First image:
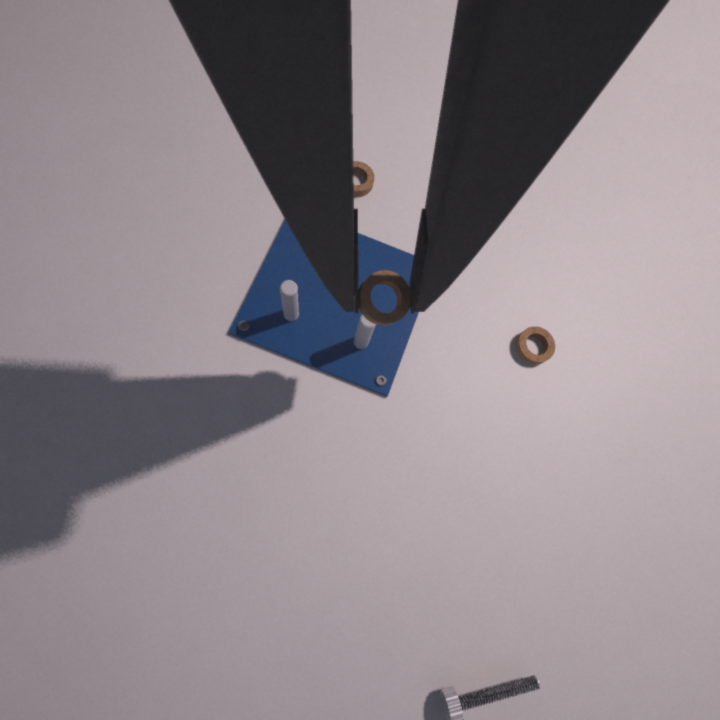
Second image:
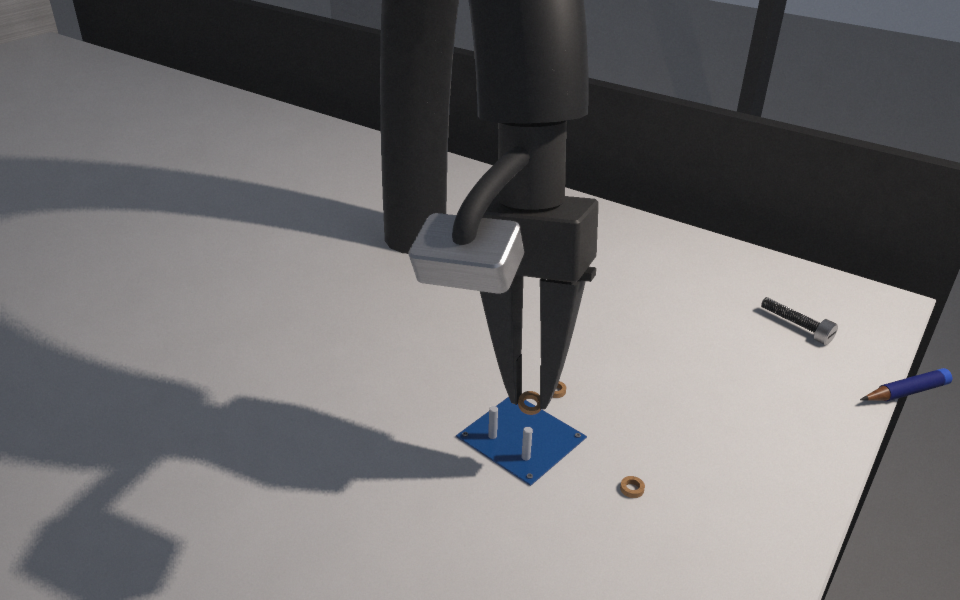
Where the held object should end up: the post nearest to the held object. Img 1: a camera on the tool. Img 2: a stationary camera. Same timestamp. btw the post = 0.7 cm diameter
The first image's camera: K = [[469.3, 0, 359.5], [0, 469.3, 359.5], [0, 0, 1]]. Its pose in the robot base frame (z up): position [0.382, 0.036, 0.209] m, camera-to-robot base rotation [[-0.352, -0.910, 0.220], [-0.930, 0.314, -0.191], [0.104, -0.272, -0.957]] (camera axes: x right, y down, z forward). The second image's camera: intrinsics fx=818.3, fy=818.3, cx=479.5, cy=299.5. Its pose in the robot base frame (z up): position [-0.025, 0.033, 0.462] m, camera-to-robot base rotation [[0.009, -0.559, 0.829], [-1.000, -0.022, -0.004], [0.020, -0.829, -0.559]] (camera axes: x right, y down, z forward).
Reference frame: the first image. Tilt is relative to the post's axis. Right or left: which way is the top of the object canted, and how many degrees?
Right, 12 degrees
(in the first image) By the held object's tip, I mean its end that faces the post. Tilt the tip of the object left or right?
Right
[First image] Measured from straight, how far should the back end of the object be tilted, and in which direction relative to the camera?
9°, away from the camera
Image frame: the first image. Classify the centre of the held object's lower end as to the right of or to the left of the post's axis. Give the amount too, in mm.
Right, 2 mm
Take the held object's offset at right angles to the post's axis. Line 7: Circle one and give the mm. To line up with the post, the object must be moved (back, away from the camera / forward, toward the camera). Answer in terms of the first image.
Back, away from the camera, 3 mm
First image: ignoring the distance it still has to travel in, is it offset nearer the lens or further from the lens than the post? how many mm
nearer the lens, 3 mm
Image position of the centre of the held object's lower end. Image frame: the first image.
(381, 299)
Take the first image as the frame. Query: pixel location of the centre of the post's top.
(368, 319)
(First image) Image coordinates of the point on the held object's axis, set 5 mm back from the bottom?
(386, 297)
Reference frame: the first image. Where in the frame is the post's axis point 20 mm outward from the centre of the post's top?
(375, 299)
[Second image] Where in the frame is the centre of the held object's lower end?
(530, 404)
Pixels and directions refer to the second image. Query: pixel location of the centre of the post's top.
(527, 429)
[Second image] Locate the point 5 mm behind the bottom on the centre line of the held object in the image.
(530, 401)
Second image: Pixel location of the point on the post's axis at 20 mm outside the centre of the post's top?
(529, 409)
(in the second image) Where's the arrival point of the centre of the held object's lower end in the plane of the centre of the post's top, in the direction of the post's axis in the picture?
(528, 432)
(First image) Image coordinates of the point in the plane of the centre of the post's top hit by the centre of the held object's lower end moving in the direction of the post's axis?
(371, 326)
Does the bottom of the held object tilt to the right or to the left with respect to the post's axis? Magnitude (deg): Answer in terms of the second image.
Left, 5 degrees
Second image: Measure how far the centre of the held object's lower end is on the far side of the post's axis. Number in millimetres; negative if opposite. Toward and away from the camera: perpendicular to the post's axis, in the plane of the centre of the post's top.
-3
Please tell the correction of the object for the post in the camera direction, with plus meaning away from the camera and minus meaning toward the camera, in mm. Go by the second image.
+3 mm
